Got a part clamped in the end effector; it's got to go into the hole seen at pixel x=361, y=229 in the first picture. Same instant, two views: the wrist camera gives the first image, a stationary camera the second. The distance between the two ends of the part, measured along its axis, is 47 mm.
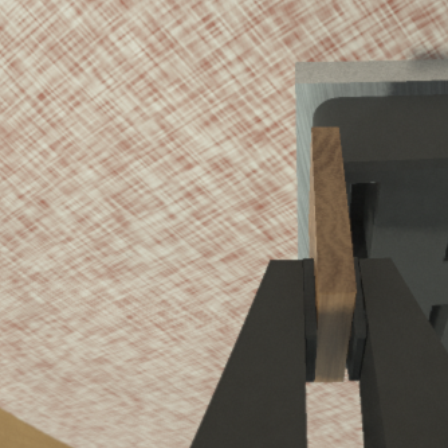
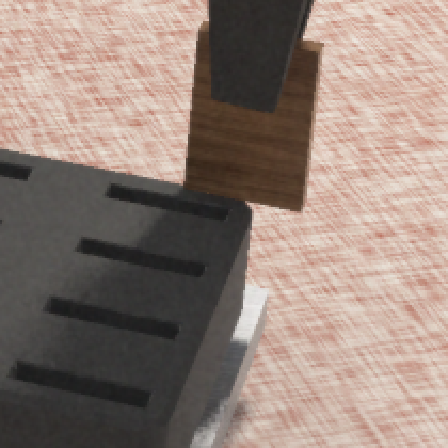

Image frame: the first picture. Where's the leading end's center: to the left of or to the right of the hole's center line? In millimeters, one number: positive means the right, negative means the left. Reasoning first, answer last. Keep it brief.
Leading end at x=322, y=179, hole at x=361, y=229
Gap along the axis ≈ 0.2 mm
Pushed straight in, it lands at x=322, y=178
Its miss has a component of 33.1 px to the left
Scale that way ≈ 3.9 px/mm
Offset = 33.1 / 3.9 = 8.5 mm
=> -8.5
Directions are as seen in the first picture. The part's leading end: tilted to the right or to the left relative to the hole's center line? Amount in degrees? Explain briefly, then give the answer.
Leading end at x=322, y=179
30 mm back along its center line: x=328, y=274
If it were straight, that would be at x=329, y=273
The difference has a component of 0.7 px to the left
At about 4.86 px/mm, that's 0.7 / 4.86 = 0.1 mm
Its tail end leans asin(0.1 / 30) = 0° that way
=> 0°
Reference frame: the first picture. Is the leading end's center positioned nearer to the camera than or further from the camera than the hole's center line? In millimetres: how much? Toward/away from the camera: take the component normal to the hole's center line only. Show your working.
The first picture: leading end at x=322, y=179, hole at x=361, y=229
The second picture: leading end at x=244, y=195, hole at x=167, y=201
Let g be the gap along the axis, d the offset away from the first picture's camera, and s the offset to the right in the first picture
s ≈ -8.5 mm
In the first picture it looks -13.5 mm out along the axis: 0.73 g + 0.68 d + 0.03 s = -13.5
In the second picture it looks 20.3 mm across the axis (right is positive): -1.0 d - 0.07 s = 20.3
Solving: g = 0.2 mm, d = -19.7 mm
=> nearer, 19.7 mm
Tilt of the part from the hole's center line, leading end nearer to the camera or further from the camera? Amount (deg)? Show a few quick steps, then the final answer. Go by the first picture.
If it were straight, the part would be seen about 42° from end-on
It's seen about 42° from end-on
Its tail end leans 42 - 42 = 0°
=> 0°
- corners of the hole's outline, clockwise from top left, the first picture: x=351, y=184, x=378, y=183, x=369, y=267, x=346, y=268
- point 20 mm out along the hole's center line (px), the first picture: x=368, y=287
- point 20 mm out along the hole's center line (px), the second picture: x=173, y=135
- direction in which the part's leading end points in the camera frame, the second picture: [-0.06, 0.93, 0.36]
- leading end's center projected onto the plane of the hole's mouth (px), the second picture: x=244, y=196
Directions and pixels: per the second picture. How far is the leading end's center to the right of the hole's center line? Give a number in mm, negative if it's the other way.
20.1
